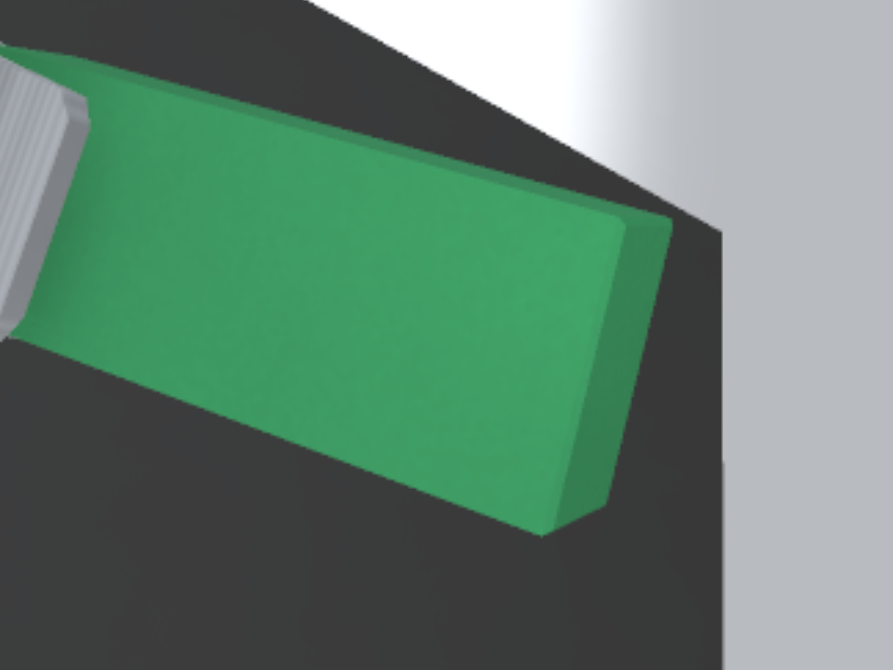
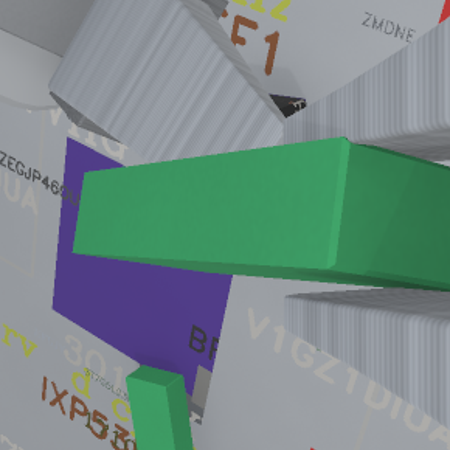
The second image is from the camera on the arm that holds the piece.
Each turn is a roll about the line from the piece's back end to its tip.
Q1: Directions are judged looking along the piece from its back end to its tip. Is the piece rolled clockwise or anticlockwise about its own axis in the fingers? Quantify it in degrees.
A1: 9° clockwise
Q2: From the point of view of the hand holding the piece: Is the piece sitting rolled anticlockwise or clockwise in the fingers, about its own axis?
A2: clockwise
